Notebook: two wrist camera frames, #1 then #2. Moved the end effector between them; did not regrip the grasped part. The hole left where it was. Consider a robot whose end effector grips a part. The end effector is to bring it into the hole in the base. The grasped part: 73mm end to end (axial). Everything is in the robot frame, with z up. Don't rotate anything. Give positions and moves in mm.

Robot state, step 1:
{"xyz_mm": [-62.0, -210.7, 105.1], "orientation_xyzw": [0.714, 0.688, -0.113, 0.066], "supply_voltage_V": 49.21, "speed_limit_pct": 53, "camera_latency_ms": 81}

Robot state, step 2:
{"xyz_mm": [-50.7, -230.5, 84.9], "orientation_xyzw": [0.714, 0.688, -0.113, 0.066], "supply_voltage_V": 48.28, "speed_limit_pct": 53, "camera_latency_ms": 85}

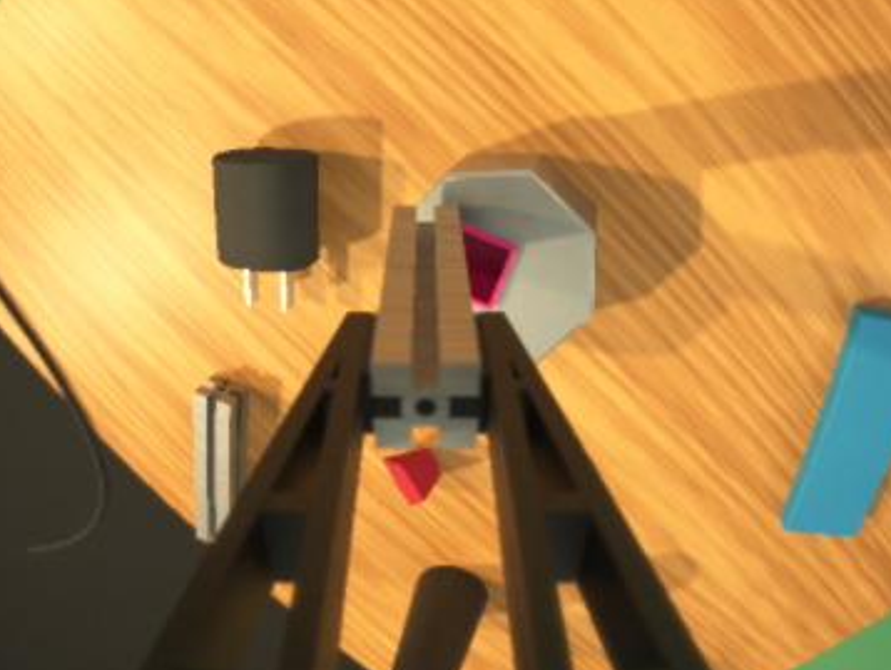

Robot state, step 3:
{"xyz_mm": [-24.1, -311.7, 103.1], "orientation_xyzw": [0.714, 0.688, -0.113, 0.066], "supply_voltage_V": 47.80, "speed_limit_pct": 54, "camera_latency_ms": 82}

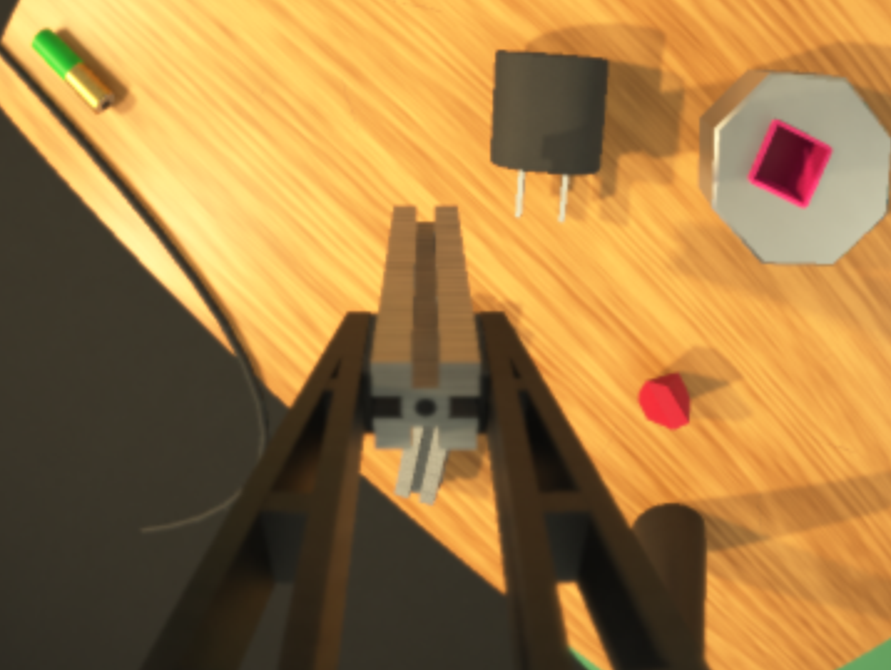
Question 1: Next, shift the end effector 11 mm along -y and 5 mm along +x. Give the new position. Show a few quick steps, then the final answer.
Now at [-24.1, -311.7, 103.1]
Move by [5.0, -11.0, 0.0]
x: -24.1 + 5.0 = -19.1
y: -311.7 - 11.0 = -322.7
z: 103.1 + 0.0 = 103.1
Final answer: [-19.1, -322.7, 103.1]
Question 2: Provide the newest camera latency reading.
82 ms
